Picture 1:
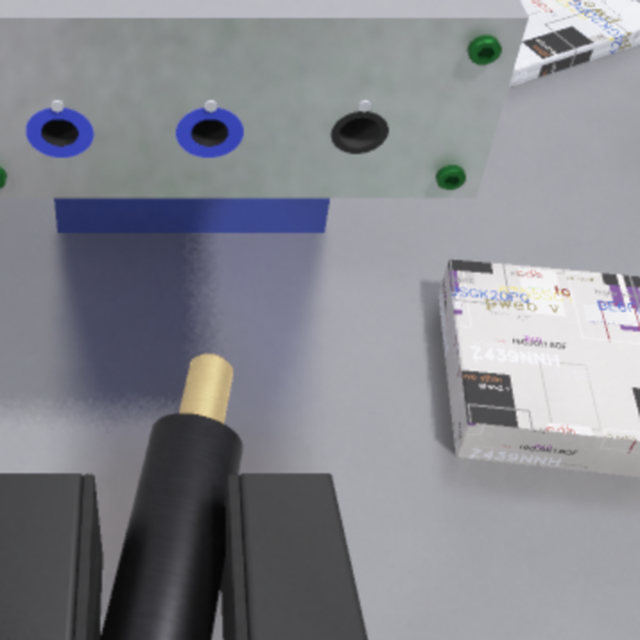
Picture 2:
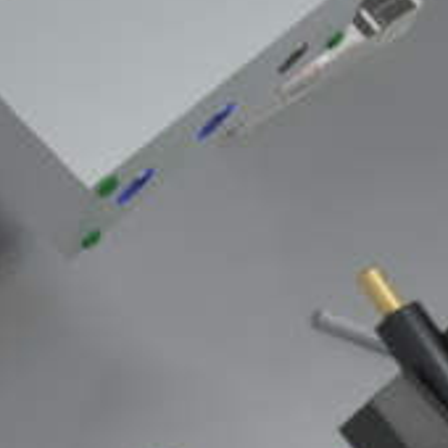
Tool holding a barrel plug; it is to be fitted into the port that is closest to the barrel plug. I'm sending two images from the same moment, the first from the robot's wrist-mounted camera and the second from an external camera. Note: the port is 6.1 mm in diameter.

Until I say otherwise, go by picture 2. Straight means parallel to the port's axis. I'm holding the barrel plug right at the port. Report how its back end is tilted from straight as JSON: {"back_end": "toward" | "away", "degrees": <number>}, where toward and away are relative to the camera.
{"back_end": "toward", "degrees": 6}
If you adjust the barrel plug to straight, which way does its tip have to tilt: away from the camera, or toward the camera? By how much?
Toward the camera, 6 degrees
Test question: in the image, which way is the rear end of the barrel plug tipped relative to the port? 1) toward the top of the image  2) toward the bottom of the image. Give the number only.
2
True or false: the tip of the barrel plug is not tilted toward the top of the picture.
False
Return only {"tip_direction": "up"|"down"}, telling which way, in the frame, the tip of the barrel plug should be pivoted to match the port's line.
{"tip_direction": "down"}
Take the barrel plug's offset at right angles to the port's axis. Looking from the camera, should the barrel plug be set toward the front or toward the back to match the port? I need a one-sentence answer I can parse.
It should be set toward the back.
